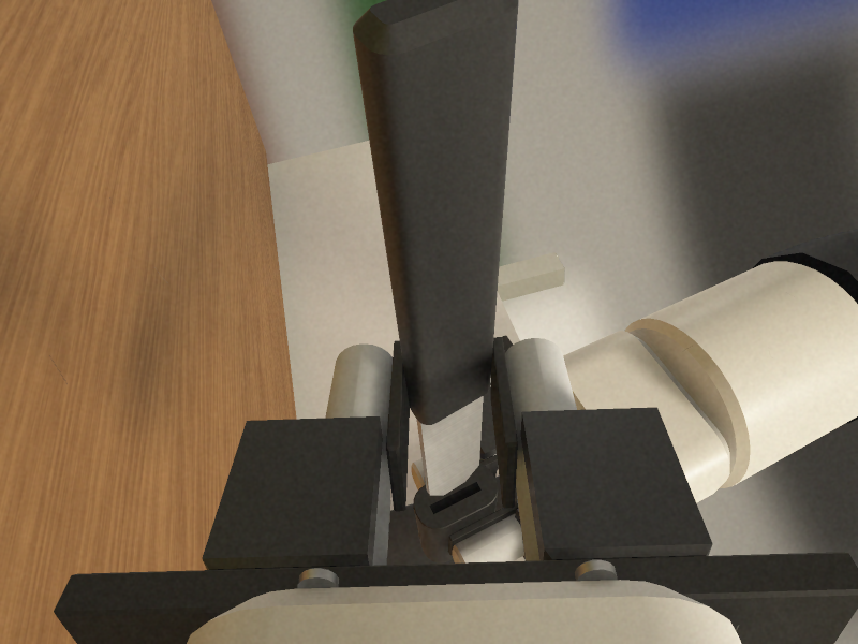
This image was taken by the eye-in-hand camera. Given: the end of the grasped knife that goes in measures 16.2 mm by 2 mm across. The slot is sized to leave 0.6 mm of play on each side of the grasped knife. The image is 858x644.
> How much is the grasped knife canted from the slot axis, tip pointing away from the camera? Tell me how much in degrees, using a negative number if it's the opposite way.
0
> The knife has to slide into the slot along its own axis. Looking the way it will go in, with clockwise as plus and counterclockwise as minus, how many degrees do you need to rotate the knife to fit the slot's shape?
+5°
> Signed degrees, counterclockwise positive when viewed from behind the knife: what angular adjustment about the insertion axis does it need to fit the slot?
-5
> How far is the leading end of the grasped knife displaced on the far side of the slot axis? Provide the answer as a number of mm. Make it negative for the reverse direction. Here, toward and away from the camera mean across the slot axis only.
-5.4
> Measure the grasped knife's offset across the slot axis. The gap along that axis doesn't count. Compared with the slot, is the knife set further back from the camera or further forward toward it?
Further forward
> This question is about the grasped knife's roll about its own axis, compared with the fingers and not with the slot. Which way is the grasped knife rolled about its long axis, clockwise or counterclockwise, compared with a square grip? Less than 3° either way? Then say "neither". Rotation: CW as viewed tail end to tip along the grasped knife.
counterclockwise
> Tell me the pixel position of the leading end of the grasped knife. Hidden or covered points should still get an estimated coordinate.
(453, 487)
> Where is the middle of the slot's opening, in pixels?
(455, 497)
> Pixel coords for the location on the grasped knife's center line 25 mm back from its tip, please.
(452, 452)
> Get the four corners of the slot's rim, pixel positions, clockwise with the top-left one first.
(429, 505), (476, 481), (481, 490), (433, 514)
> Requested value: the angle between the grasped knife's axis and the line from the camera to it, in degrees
20
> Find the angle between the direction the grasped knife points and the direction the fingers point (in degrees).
71
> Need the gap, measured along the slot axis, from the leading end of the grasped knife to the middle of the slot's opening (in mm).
24.9
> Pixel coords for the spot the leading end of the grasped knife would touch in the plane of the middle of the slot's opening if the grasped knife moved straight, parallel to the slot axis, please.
(454, 514)
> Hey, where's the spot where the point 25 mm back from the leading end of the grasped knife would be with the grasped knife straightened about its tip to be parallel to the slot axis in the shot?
(452, 452)
